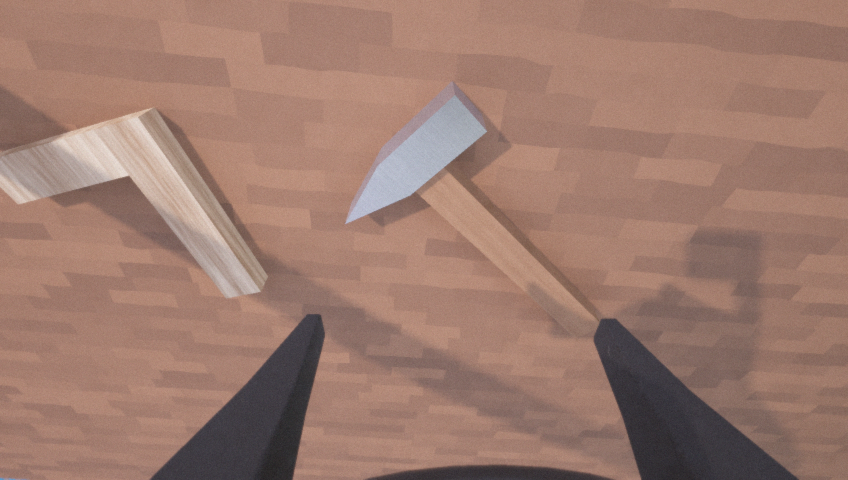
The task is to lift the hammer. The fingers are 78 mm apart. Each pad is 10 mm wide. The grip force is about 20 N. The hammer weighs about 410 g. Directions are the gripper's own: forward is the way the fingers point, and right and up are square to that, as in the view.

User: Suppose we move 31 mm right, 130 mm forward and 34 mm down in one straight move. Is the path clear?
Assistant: No.

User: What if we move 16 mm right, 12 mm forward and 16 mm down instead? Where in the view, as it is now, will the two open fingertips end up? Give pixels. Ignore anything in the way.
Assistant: [387, 330] and [621, 334]

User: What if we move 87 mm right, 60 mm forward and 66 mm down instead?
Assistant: [540, 322] and [694, 325]

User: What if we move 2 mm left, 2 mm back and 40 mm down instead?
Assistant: [334, 408] and [562, 411]

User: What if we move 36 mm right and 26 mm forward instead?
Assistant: [447, 266] and [678, 269]
